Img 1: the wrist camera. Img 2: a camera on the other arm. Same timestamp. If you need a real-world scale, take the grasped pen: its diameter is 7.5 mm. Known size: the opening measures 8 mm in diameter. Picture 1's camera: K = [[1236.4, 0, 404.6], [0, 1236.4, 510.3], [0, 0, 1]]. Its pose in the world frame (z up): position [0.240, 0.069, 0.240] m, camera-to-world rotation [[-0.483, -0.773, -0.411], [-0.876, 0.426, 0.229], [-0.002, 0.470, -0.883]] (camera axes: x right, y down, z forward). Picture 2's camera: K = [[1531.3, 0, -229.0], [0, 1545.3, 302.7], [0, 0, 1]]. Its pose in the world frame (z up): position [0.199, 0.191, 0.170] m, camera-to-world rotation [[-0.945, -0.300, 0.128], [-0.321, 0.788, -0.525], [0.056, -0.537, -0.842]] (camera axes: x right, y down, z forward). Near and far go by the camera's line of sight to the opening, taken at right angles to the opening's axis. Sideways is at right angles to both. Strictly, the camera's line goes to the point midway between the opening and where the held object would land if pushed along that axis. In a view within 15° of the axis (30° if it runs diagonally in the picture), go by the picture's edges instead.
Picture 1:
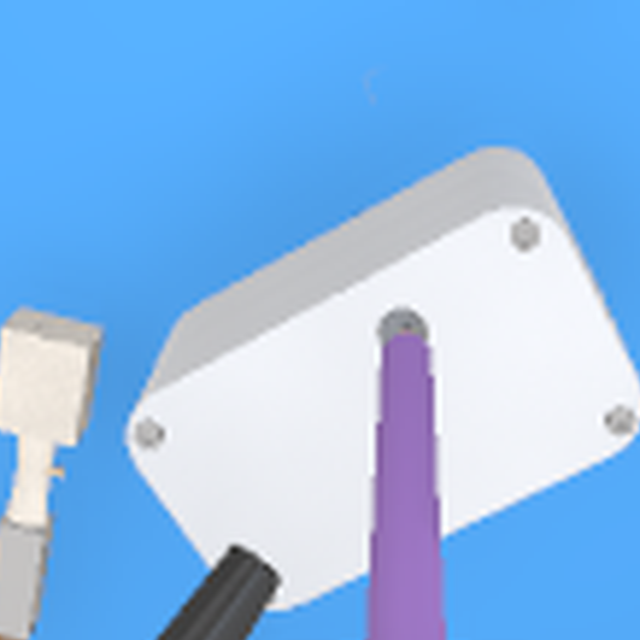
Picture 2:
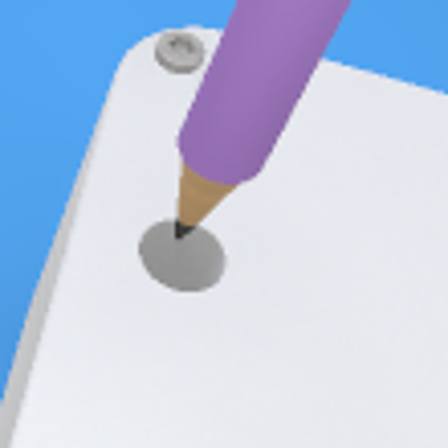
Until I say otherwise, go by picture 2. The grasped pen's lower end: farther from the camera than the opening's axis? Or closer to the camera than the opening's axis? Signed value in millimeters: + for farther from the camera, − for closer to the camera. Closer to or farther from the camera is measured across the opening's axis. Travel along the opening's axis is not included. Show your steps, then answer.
Picture 2: leading end at (179, 236), opening at (182, 255)
Picture 1: leading end at (406, 327), opening at (402, 333)
Let g be the gap along the axis, d the offset away from picture 2's camera, and s the offset to the right in picture 2
s ≈ -1.0 mm
In picture 2 it looks 1.4 mm out along the axis: 0.62 g + 0.78 d = 1.4
In picture 1 it looks 0.6 mm across the axis (right is positive): 0.94 d + 0.33 s = 0.6
Solving: g = 1.0 mm, d = 1.0 mm
So: +1.0
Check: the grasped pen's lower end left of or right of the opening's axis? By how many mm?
Left, 1.0 mm
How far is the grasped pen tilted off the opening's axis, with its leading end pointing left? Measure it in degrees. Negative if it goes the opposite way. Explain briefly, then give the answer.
Leading end at (179, 236)
20 mm back along its center line: (248, 93)
If it were straight, that would be at (248, 93)
The difference has a component of 0.0 px right
At about 12.7 px/mm, that's 0.0 / 12.7 = 0.0 mm
Its tail end leans asin(0.0 / 20) = 0° that way
So: 0
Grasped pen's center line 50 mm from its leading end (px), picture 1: (406, 468)
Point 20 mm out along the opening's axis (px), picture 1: (402, 381)
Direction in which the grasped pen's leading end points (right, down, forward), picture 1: [0.00, -0.47, 0.88]
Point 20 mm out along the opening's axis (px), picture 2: (252, 114)
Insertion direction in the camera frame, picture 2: [-0.06, 0.54, 0.84]
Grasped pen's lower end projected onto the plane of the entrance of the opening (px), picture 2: (175, 242)
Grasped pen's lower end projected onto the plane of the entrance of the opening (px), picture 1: (406, 325)
